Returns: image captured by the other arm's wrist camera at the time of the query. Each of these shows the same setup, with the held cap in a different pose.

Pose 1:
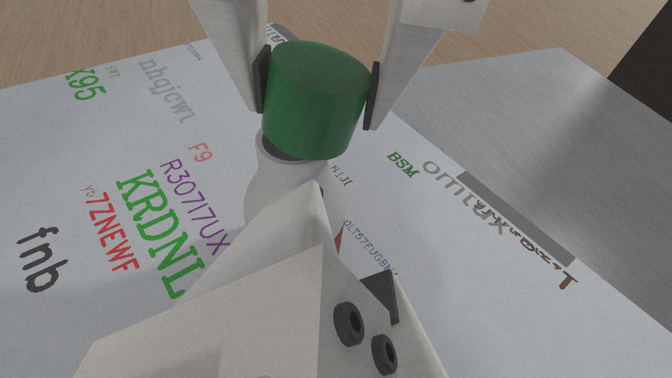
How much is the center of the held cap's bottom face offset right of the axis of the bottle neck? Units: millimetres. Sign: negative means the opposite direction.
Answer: +5
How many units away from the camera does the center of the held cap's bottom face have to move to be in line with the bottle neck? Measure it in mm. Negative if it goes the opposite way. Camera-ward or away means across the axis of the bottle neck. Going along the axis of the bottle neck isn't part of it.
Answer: +1
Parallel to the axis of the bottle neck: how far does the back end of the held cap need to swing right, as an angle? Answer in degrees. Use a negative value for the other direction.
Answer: -12

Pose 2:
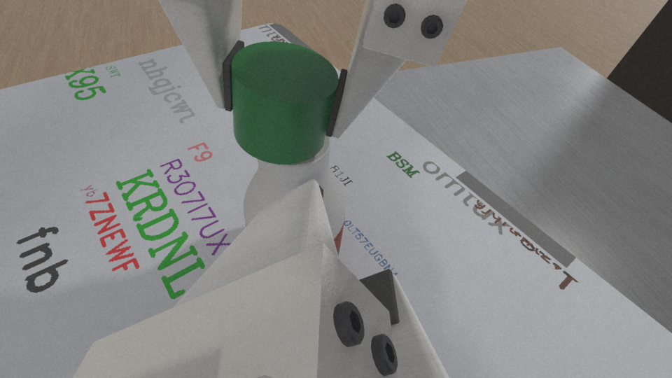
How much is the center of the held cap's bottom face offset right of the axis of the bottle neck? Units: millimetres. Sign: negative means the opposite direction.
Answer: -5
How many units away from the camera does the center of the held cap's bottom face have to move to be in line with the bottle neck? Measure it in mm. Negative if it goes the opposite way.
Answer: 0
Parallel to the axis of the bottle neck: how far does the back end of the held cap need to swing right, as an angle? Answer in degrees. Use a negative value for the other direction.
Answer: -8

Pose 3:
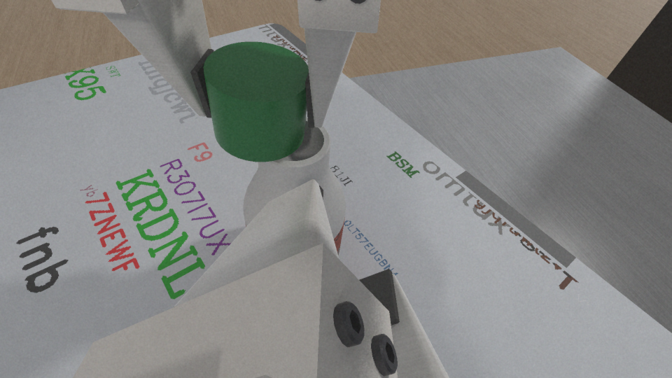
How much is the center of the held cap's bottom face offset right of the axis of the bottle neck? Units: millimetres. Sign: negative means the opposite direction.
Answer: -12
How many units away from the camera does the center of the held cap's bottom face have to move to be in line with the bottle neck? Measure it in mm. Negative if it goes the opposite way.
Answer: -4
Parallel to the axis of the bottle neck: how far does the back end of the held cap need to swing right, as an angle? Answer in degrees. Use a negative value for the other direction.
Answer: -4

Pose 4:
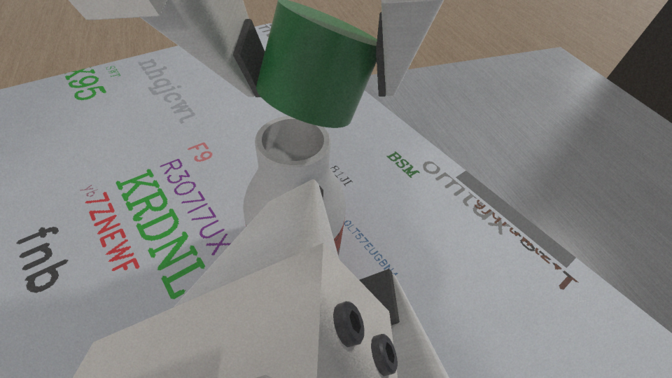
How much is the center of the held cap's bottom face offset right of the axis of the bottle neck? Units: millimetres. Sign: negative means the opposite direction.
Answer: +4
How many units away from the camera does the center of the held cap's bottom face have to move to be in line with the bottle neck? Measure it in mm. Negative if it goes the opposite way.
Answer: +3
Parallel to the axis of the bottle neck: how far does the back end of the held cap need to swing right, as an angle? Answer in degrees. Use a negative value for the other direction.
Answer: -18

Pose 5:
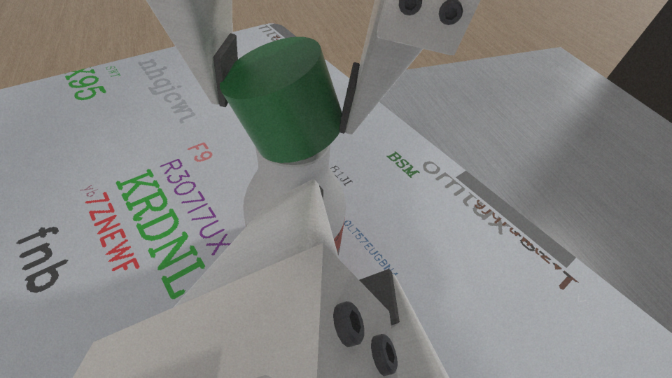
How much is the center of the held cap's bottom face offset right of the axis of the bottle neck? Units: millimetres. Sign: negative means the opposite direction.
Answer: +2
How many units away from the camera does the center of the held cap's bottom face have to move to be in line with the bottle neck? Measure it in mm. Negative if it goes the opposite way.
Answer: +3
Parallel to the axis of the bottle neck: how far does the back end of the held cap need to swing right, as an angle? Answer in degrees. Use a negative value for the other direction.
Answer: +20

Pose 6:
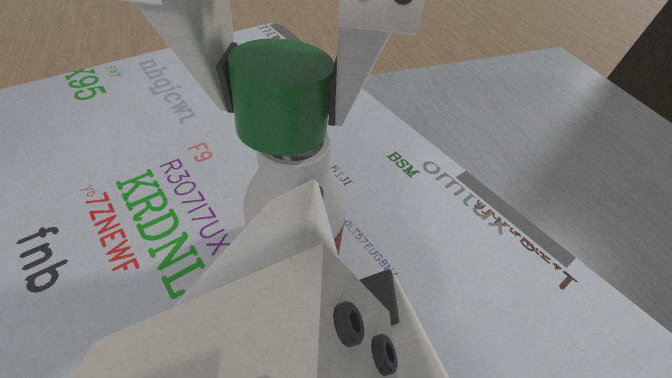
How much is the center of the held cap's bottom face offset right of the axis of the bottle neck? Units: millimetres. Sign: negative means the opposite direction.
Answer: -4
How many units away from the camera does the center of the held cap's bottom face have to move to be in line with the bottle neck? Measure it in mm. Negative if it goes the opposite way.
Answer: -1
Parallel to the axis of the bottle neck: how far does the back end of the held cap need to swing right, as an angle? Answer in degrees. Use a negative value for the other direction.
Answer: -3

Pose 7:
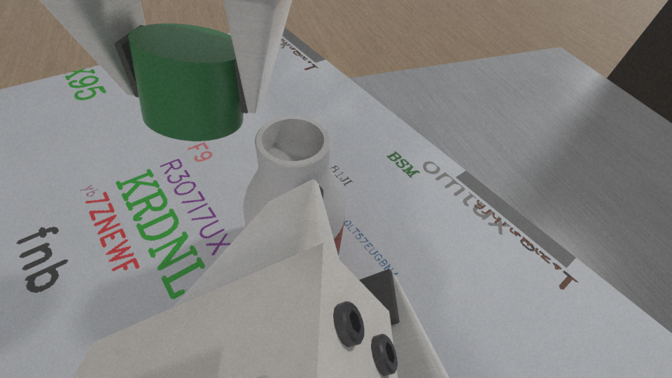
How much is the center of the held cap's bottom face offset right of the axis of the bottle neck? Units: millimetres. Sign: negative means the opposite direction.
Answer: -32
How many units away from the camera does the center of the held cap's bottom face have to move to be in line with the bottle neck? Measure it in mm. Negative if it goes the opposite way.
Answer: -10
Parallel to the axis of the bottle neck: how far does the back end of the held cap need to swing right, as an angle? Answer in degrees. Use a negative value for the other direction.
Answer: -11

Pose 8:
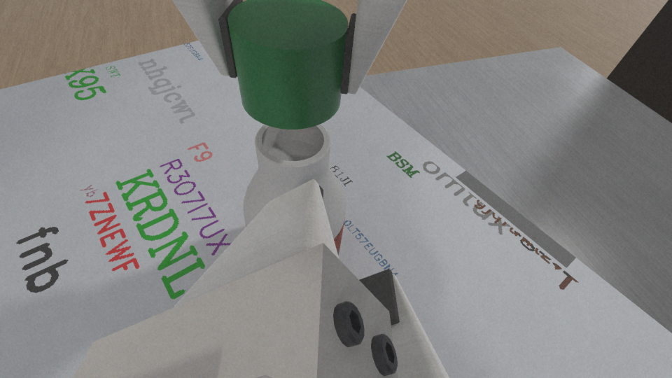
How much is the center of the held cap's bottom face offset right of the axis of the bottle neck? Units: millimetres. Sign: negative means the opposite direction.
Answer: 0
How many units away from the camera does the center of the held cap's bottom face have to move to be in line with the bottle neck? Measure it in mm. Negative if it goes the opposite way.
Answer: 0
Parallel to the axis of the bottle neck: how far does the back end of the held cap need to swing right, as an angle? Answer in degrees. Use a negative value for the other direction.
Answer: 0
